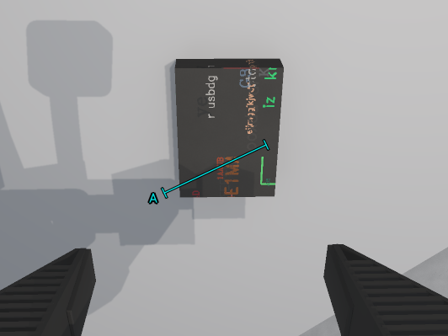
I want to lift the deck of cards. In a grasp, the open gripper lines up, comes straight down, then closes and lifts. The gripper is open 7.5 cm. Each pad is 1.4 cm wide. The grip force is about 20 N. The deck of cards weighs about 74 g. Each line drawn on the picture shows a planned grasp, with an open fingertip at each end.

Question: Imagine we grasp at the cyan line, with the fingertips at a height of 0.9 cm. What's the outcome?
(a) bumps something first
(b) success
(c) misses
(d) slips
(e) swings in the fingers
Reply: a
